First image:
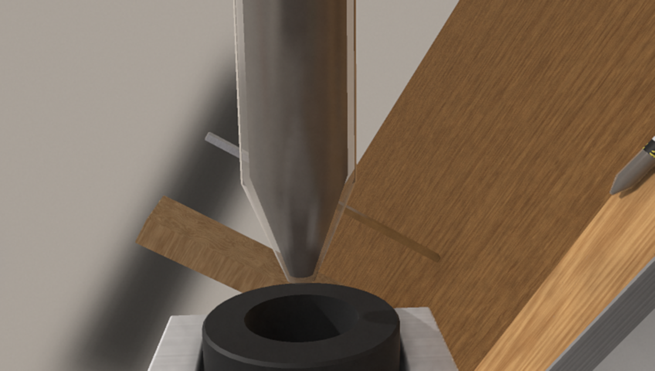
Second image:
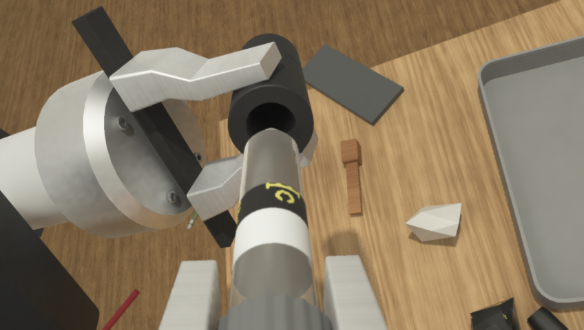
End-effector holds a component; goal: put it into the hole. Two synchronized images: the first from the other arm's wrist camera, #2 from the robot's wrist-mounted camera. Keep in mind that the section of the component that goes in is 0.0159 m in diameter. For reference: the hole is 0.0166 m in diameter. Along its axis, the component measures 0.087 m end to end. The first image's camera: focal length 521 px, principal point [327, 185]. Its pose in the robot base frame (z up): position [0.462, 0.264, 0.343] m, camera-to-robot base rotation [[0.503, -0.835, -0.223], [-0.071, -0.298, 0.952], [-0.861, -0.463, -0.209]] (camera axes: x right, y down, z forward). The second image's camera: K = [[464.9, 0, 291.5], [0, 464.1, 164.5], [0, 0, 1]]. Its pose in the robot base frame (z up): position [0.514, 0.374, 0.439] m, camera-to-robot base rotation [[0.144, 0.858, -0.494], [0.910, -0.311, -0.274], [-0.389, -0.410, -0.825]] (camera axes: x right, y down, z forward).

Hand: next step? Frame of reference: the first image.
It's lined up and straight, so push it straight in.
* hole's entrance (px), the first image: [301, 315]
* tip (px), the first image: [301, 279]
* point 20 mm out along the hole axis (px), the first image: [299, 179]
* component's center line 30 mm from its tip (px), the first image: [296, 63]
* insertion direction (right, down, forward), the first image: [0.01, 0.99, 0.17]
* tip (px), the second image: [271, 133]
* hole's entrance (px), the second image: [270, 126]
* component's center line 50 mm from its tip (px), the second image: [272, 229]
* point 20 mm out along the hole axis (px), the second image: [271, 154]
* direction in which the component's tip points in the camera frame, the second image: [-0.04, -0.49, 0.87]
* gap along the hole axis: 5.5 mm
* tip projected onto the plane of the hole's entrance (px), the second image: [271, 126]
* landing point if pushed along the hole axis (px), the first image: [302, 315]
